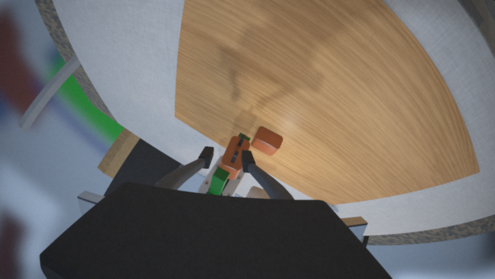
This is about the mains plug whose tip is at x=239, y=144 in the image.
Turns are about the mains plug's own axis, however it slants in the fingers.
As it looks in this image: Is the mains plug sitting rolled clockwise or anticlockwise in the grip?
anticlockwise
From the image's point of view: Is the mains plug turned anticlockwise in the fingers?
yes
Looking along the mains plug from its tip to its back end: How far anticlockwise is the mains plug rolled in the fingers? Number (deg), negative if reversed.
8
